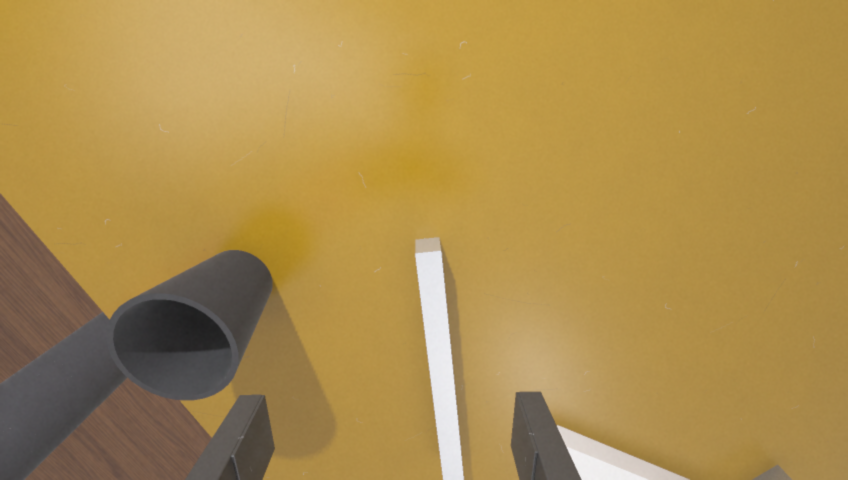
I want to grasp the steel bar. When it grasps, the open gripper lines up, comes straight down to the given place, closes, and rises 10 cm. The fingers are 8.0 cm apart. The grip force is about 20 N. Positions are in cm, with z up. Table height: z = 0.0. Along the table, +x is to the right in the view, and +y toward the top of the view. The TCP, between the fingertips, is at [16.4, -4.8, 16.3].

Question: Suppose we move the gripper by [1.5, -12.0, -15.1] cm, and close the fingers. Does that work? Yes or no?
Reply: Yes

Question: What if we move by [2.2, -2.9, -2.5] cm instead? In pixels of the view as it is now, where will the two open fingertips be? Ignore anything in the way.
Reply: [353, 428] and [545, 426]

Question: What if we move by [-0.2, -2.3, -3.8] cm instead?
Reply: [304, 393] and [486, 391]
